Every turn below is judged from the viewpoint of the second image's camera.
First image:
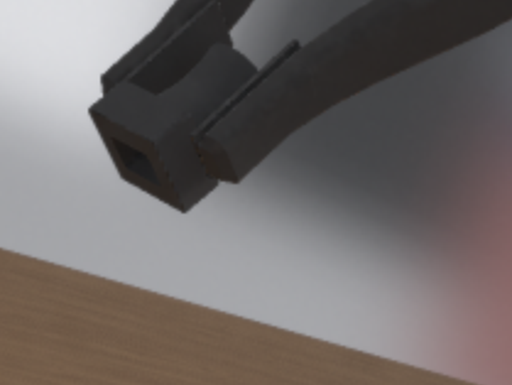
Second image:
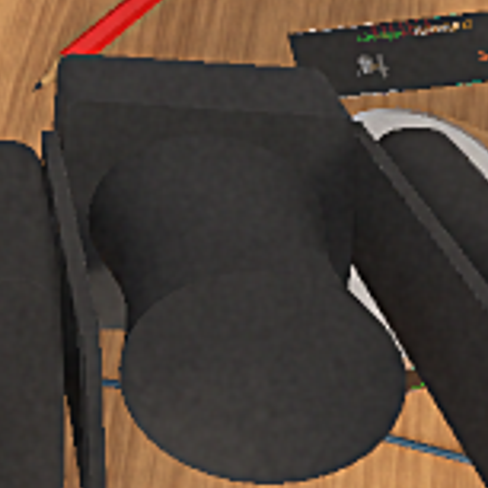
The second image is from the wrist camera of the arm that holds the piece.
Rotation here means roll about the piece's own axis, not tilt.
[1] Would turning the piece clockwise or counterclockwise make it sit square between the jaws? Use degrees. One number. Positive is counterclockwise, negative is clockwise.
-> 5
